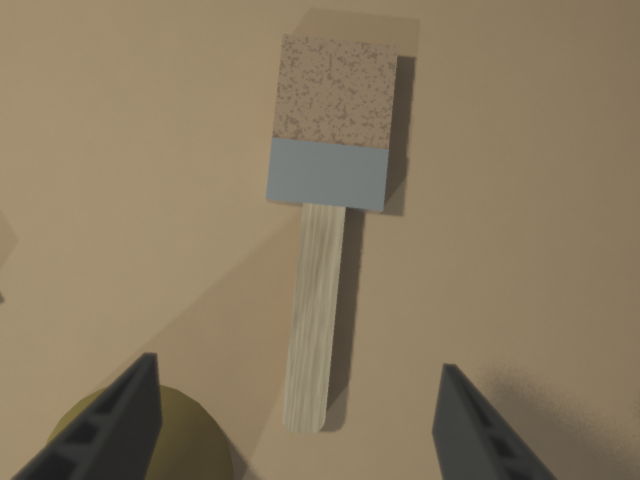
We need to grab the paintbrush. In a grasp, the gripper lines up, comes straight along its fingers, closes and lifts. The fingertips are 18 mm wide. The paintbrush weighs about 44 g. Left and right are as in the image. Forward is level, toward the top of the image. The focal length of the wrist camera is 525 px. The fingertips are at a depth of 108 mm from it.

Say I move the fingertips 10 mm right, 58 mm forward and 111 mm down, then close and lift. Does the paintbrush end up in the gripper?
Yes

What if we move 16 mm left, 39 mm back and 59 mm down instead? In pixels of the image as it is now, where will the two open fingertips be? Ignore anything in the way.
(157, 470) and (339, 476)

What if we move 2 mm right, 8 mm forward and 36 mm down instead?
(205, 328) and (412, 336)
